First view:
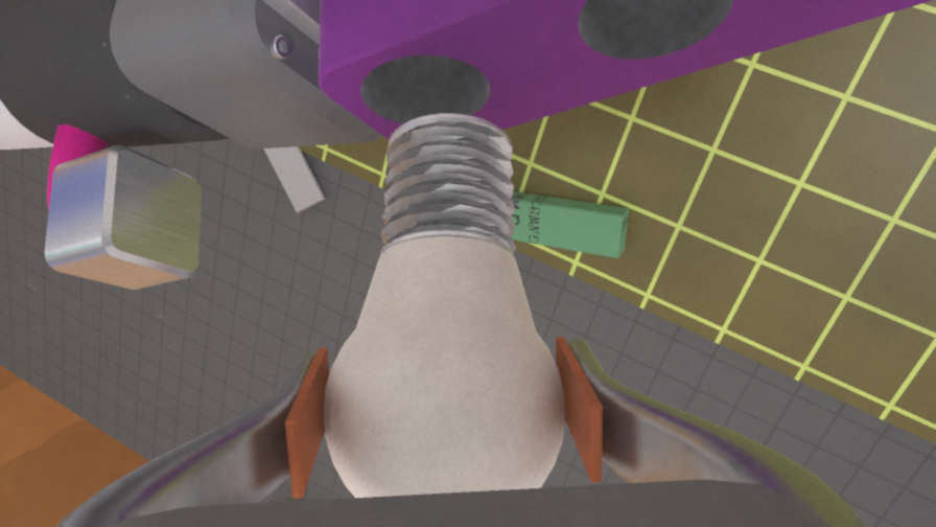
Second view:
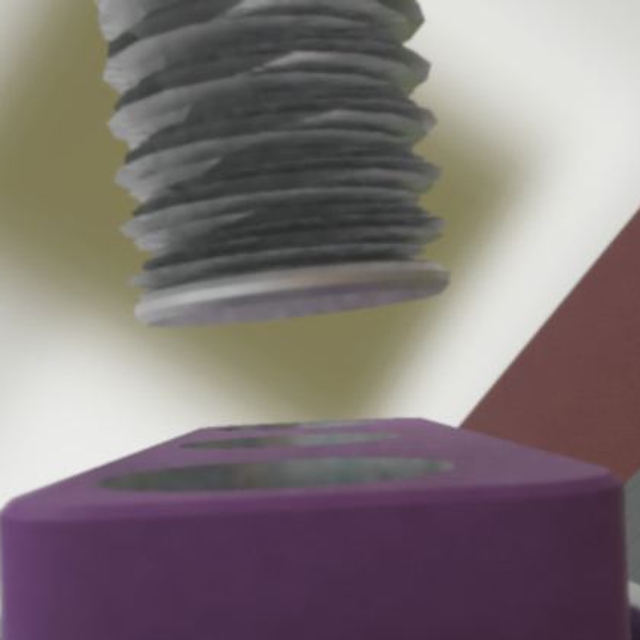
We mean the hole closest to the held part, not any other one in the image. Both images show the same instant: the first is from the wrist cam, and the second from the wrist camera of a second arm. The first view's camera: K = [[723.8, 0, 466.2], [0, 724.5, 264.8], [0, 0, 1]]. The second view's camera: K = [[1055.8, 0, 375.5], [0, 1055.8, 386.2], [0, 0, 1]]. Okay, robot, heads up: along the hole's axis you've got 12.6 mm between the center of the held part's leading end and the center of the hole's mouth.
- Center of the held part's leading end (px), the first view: (450, 145)
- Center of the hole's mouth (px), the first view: (425, 93)
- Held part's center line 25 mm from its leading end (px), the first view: (447, 259)
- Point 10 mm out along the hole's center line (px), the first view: (426, 136)
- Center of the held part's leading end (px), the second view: (296, 309)
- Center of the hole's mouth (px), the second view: (276, 472)
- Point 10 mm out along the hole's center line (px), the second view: (270, 340)
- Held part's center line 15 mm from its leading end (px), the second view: (274, 122)
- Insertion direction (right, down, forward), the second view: [0.04, 1.00, 0.00]
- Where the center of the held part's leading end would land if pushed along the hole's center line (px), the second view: (303, 466)
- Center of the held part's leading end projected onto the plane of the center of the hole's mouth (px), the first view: (448, 91)
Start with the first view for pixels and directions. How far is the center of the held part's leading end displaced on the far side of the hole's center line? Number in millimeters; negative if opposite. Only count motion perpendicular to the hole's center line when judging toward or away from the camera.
0
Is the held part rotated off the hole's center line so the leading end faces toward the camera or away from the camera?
Away
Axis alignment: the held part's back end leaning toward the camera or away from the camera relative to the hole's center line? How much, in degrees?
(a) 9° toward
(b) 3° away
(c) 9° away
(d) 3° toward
d
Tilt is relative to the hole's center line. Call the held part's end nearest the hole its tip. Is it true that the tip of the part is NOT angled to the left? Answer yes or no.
yes
